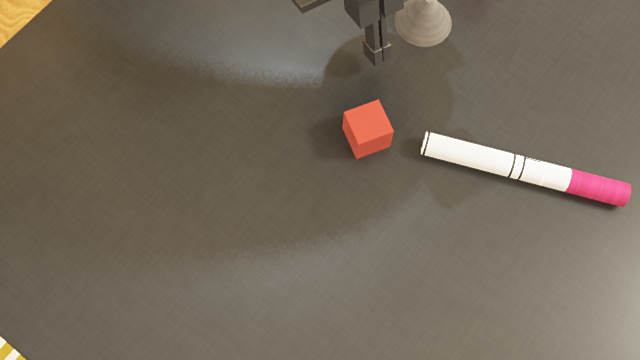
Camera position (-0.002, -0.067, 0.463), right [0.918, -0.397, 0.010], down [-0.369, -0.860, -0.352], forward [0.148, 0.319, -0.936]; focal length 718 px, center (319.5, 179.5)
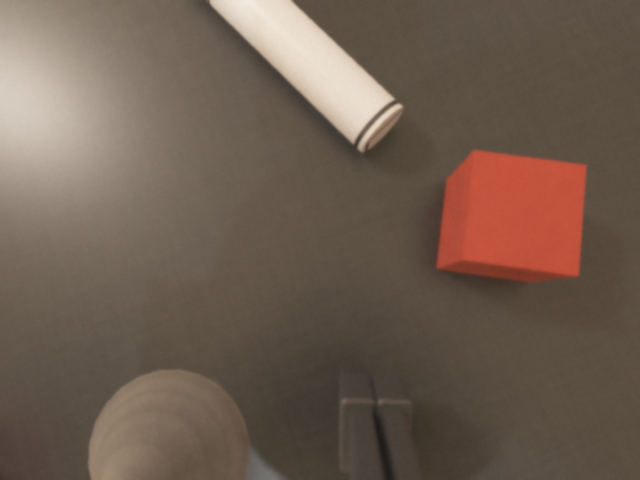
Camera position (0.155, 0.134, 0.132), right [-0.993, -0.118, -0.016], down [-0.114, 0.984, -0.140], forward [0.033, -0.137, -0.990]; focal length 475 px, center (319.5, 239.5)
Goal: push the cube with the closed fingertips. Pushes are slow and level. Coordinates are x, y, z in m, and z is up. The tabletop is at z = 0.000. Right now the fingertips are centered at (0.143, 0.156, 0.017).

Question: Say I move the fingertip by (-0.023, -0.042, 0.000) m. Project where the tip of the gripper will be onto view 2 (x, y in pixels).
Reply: (482, 240)

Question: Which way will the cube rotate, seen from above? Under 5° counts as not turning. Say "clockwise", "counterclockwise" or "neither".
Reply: clockwise

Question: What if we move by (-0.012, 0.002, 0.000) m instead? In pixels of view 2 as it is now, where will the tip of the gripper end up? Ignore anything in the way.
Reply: (419, 419)

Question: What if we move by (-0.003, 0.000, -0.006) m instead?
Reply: (378, 402)

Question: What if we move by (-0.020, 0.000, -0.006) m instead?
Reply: (448, 410)
